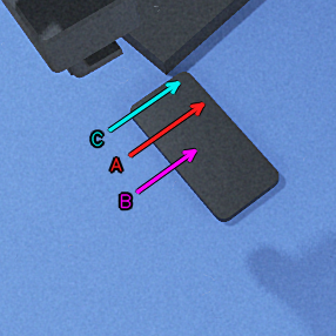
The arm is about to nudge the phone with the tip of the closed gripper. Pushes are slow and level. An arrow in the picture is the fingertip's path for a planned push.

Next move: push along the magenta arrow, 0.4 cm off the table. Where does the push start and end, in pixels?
From (138, 191) to (194, 151)

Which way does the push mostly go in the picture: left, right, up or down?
right

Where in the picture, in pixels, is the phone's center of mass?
(203, 144)

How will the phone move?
It slides along with almost no turn.
